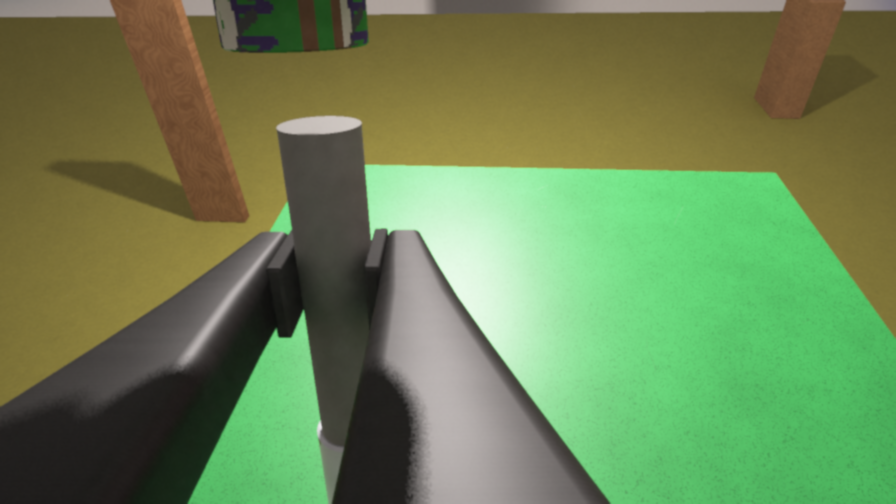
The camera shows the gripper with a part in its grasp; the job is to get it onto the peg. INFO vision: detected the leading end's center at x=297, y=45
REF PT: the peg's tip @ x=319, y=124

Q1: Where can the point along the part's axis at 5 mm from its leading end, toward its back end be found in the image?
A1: x=292, y=6
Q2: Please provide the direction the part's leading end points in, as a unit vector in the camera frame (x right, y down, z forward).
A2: [0.01, 0.90, 0.43]
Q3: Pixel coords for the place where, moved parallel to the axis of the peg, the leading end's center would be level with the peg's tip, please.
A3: x=307, y=129
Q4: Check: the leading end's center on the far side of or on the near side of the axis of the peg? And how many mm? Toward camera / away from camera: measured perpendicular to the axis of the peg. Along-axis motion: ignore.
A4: 3.1 mm to the near side
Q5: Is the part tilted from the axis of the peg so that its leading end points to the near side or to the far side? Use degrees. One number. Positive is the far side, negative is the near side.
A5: 0
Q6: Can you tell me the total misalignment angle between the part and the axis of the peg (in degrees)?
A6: 0
